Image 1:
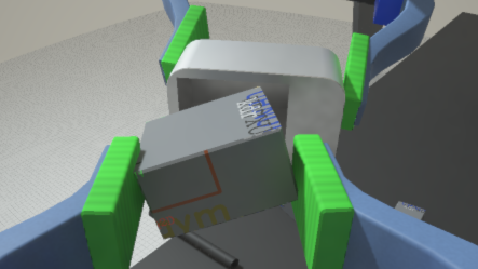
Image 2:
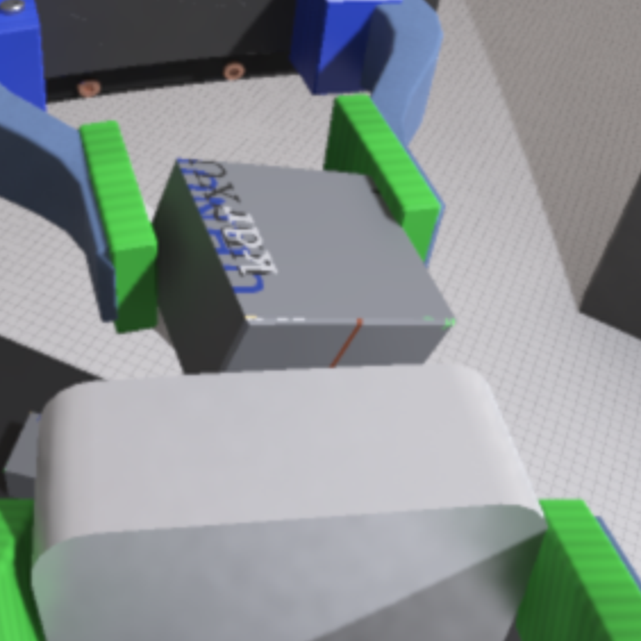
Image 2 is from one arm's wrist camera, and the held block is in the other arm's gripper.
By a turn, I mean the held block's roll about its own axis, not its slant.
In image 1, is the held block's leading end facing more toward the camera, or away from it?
away

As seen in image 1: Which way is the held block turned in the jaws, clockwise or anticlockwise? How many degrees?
17 deg anticlockwise

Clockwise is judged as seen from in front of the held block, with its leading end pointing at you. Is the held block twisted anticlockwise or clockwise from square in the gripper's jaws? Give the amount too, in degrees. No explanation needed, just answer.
17 deg clockwise

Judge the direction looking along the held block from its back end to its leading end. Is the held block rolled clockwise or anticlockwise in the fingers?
anticlockwise
